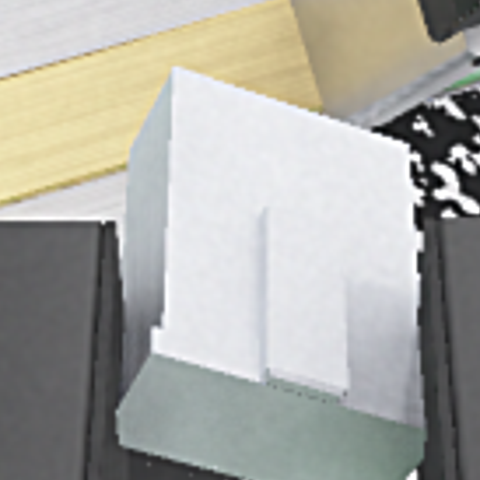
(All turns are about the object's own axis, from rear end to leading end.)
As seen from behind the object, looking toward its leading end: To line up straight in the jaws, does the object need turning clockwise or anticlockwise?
anticlockwise

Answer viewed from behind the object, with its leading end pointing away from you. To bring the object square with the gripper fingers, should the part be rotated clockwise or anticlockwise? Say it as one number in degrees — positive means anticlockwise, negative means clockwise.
+24.2

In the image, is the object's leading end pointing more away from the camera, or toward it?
away

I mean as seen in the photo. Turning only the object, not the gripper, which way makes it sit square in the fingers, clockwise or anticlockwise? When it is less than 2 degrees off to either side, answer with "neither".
anticlockwise
